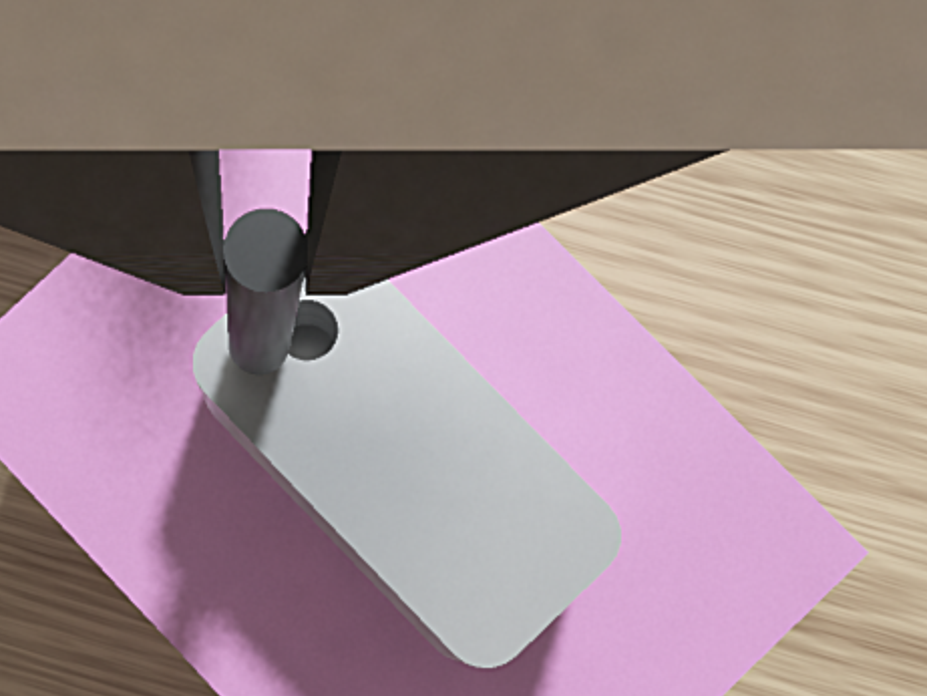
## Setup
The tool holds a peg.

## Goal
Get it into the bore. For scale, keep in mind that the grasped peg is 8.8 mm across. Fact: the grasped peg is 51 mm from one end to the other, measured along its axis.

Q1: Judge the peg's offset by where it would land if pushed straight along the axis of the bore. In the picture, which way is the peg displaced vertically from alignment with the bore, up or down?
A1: Down
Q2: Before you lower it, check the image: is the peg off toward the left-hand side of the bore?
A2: Yes
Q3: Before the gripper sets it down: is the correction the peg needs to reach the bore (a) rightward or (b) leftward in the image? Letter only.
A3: a
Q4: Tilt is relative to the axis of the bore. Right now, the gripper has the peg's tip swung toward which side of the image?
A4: Left
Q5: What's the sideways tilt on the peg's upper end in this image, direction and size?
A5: Right, 3°
